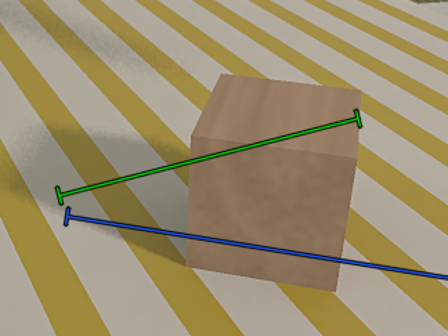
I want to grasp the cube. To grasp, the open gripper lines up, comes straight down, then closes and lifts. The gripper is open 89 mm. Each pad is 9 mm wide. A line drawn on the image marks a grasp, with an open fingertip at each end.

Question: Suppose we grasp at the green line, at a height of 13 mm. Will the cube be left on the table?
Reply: Yes.
